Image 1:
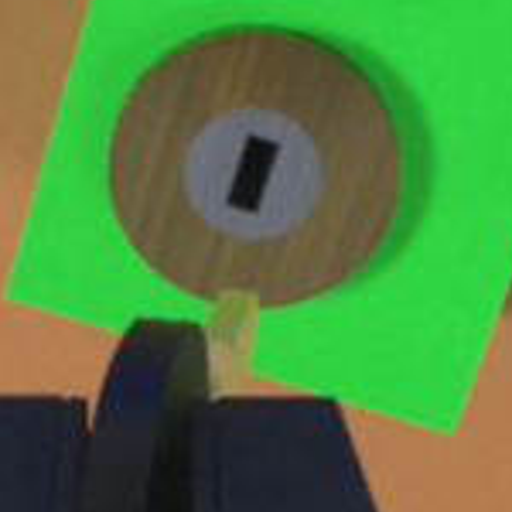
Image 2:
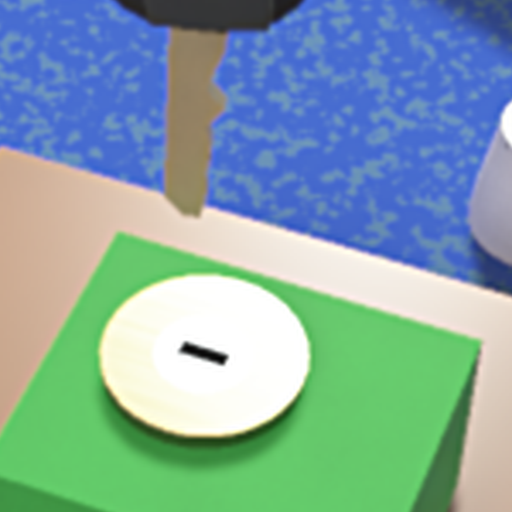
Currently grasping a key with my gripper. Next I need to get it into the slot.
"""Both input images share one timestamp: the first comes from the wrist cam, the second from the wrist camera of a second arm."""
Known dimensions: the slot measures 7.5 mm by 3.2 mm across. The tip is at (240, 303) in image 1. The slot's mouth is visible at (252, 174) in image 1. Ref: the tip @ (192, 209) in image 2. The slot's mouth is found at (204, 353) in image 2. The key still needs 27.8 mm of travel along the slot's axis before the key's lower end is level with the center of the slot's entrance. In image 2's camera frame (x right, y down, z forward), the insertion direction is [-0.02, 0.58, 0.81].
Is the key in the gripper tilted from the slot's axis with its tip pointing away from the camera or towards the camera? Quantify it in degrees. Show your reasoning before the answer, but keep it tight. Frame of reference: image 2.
Tip at (192, 209)
20 mm back along its center line: (198, 81)
If it were straight, that would be at (192, 90)
The difference has a component of 9.9 px away from the camera
At about 5.84 px/mm, that's 9.9 / 5.84 = 1.7 mm
Its tail end leans asin(1.7 / 20) = 5° that way, so its tip points towards the camera
Final answer: towards, 5°

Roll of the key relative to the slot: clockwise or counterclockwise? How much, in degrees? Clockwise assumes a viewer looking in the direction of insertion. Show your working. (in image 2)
Across its tip, its midline runs from (184, 209) to (200, 210)
Matched to the slot, that would run from (184, 207) to (200, 212)
So it's rolled about 16° counterclockwise
Final answer: counterclockwise, 16°

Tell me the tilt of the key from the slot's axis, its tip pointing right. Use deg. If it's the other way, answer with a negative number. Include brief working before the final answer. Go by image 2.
Tip at (192, 209)
20 mm back along its center line: (198, 81)
If it were straight, that would be at (192, 90)
The difference has a component of 5.0 px right
At about 8.45 px/mm, that's 5.0 / 8.45 = 0.6 mm
Its tail end leans asin(0.6 / 20) = 2° that way, so its tip points left
Final answer: -2
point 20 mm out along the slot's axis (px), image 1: (242, 250)
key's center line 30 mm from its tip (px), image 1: (179, 461)
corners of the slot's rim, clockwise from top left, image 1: (248, 133), (280, 143), (257, 214), (225, 204)
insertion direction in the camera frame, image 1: [0.07, -0.29, 0.95]
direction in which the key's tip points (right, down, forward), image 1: [0.15, -0.27, 0.95]
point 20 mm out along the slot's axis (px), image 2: (205, 252)
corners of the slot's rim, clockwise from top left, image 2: (182, 337), (234, 353), (225, 370), (173, 354)
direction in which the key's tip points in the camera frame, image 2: [-0.05, 0.65, 0.76]
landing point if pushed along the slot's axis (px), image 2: (191, 354)
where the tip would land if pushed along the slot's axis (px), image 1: (255, 190)

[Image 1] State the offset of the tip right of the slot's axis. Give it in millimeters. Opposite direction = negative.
0.5
